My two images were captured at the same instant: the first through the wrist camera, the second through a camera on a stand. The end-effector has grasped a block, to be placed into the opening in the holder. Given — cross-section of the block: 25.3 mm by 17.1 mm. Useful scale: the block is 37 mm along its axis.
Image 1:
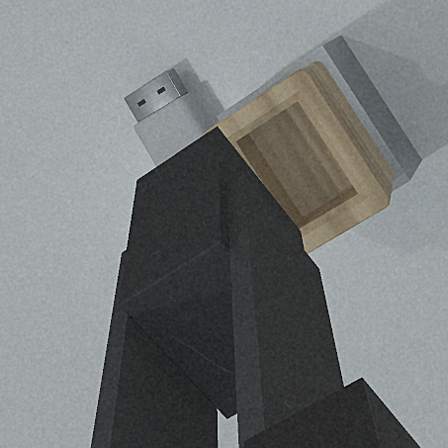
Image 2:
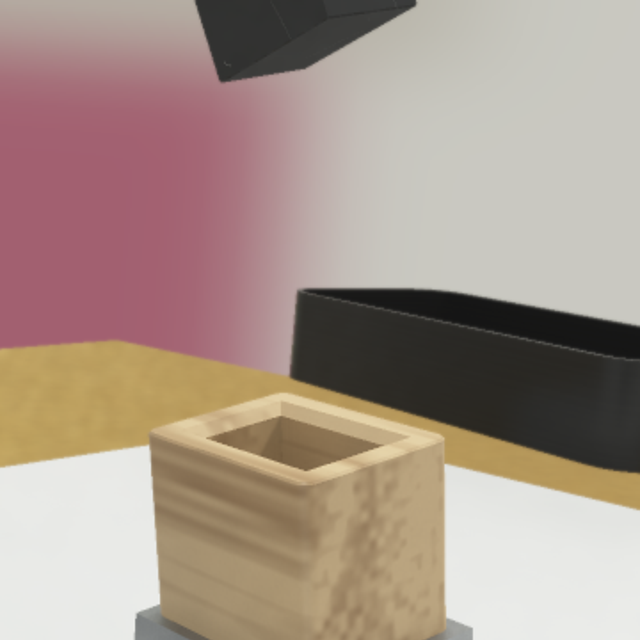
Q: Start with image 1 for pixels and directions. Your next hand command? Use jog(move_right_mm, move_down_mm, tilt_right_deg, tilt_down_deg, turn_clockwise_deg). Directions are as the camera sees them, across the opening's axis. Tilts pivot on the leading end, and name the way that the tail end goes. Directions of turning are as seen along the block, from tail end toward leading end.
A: jog(5.0, 3.9, -13, -16, 0)
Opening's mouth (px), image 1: [295, 168]
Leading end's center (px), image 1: [220, 205]
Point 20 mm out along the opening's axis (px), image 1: [282, 185]
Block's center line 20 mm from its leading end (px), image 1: [222, 267]
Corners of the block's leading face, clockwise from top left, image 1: [137, 179], [217, 125], [300, 230], [222, 278]
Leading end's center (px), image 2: [316, 45]
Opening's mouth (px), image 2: [292, 433]
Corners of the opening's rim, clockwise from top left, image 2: [195, 429], [280, 405], [394, 437], [306, 465]
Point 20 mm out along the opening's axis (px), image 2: [288, 309]
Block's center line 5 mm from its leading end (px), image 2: [305, 12]
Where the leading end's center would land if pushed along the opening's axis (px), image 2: [328, 438]
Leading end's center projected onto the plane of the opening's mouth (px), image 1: [274, 151]
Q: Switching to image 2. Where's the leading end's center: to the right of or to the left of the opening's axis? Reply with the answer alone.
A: Right
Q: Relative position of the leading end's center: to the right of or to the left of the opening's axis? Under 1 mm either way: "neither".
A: Right
